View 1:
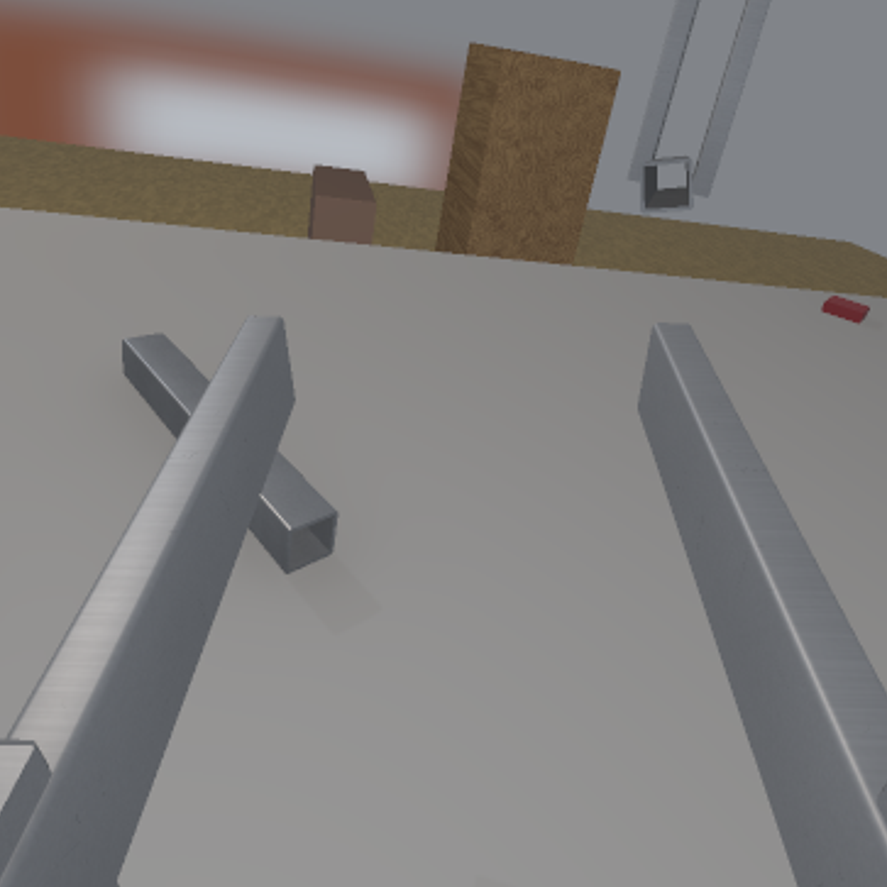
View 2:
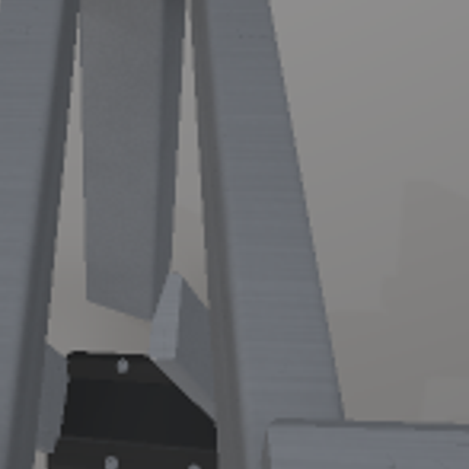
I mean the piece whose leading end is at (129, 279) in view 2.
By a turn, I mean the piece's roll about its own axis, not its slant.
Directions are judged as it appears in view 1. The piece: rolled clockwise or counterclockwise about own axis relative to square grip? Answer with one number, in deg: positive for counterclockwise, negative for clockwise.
17.8
